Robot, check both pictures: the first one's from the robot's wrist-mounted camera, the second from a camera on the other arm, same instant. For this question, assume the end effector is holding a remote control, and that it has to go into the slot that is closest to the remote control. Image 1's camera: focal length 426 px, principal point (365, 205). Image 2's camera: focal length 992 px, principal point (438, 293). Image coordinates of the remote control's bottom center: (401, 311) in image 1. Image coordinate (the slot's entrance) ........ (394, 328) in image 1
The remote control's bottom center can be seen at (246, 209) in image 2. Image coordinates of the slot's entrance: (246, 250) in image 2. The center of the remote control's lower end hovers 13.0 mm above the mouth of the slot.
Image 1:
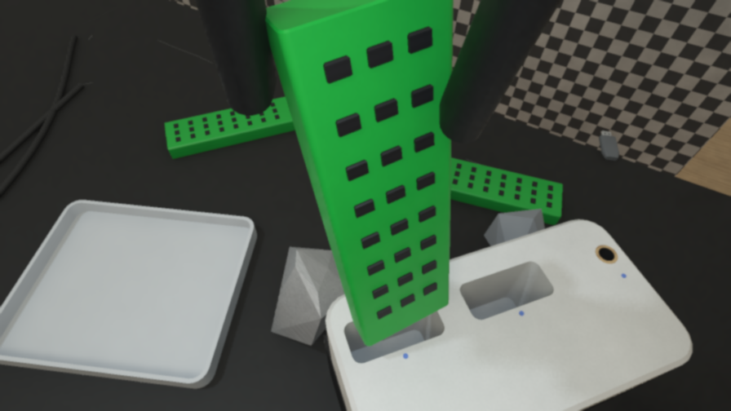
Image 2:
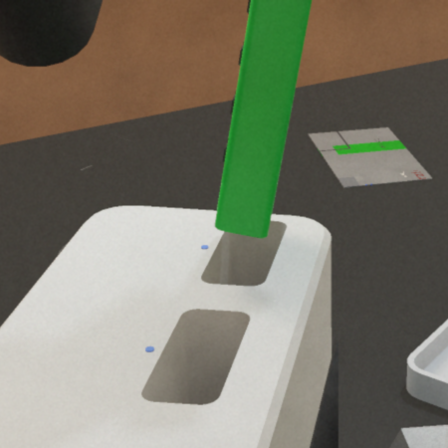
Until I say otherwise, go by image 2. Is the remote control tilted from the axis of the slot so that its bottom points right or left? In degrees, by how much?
left, 11.7°
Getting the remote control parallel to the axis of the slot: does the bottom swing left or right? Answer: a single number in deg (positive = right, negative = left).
11.7
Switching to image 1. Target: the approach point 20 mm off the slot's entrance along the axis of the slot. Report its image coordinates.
(398, 308)
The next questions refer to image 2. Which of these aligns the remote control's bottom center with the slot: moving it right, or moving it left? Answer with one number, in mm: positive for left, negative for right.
1
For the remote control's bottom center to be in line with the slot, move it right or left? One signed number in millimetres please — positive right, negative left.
-1
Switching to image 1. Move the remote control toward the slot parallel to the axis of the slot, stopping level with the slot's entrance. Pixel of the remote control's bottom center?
(398, 324)
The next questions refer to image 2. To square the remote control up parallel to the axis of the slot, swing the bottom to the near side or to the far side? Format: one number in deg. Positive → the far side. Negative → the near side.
2.6
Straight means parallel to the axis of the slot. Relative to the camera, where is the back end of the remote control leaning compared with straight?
Away from the camera
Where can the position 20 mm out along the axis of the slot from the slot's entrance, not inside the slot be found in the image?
(242, 180)
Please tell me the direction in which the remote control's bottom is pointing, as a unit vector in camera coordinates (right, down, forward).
[-0.24, 0.88, 0.41]
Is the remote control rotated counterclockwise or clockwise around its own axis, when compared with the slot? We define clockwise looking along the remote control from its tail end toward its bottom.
counterclockwise
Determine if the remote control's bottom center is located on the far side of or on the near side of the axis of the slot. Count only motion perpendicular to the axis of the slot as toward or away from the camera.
near side
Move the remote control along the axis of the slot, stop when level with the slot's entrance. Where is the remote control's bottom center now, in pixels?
(248, 254)
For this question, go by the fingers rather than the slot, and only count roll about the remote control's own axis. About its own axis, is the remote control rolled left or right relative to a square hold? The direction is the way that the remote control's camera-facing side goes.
right
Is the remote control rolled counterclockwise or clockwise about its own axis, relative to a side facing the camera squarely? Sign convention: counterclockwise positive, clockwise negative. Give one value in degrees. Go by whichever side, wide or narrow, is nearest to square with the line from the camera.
-1.1
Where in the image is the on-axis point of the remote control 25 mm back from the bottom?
(262, 116)
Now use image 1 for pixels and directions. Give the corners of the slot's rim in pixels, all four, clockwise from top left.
(341, 325), (429, 294), (447, 332), (355, 366)
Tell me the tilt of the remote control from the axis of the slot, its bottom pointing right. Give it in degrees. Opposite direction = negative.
10.3
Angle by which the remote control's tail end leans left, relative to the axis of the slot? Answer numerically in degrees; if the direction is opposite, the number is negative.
10.3
